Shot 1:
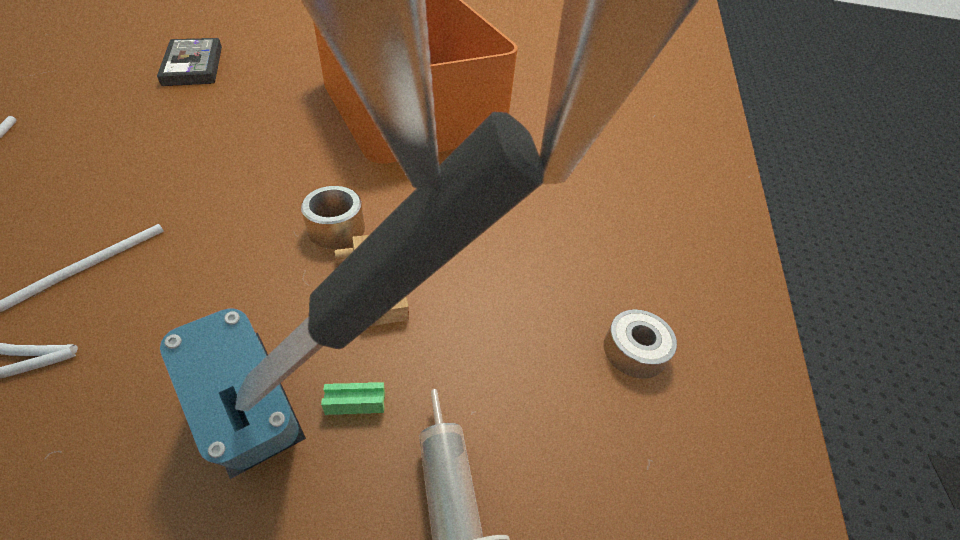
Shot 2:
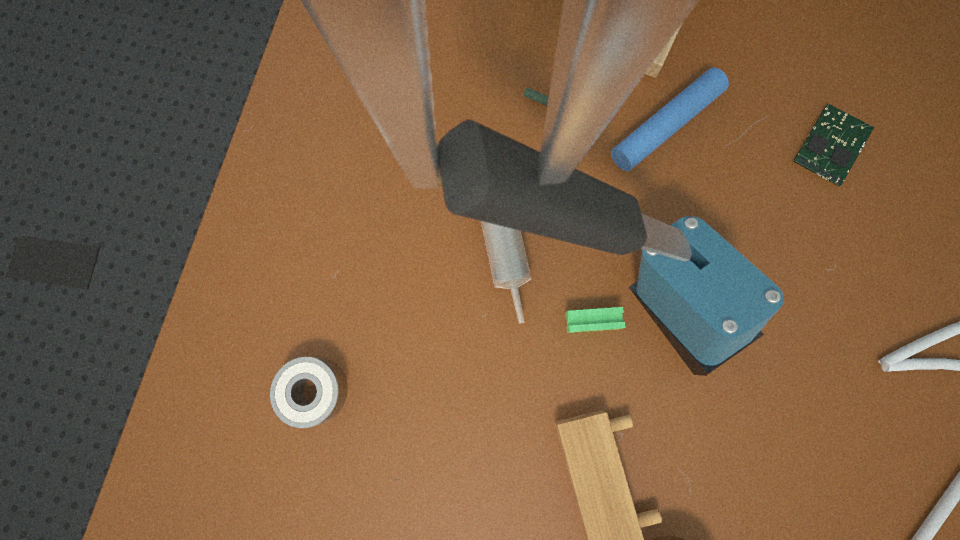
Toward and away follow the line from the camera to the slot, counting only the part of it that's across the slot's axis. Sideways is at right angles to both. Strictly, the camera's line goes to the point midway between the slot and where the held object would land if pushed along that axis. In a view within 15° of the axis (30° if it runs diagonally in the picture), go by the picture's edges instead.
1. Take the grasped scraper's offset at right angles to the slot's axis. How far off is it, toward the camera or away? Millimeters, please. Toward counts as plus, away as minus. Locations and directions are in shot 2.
+2 mm
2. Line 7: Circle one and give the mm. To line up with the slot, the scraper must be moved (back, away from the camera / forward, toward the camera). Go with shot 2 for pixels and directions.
Back, away from the camera, 2 mm
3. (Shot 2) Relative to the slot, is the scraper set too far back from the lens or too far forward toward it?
Too far forward toward the lens, 2 mm.
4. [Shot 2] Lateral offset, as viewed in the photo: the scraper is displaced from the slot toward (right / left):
Left
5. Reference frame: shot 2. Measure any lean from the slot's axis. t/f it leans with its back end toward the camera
true
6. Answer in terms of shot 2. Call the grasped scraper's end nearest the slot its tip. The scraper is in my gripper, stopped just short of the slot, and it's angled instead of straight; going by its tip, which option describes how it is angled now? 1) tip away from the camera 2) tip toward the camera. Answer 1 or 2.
1
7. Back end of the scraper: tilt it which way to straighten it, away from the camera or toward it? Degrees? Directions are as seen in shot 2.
Away from the camera, 28°
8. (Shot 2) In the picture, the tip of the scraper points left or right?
right
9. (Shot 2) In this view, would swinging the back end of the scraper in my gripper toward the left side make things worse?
Yes
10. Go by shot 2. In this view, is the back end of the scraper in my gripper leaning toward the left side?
Yes
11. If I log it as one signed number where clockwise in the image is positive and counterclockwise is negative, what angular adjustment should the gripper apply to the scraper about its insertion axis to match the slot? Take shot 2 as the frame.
-28°
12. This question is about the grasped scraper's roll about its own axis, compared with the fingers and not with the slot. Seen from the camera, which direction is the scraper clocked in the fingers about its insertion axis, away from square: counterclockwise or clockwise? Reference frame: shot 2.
counterclockwise
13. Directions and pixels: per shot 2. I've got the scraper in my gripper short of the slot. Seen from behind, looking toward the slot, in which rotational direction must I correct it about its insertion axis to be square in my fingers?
Clockwise
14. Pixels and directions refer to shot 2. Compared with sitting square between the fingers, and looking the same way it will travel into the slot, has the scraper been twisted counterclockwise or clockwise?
counterclockwise
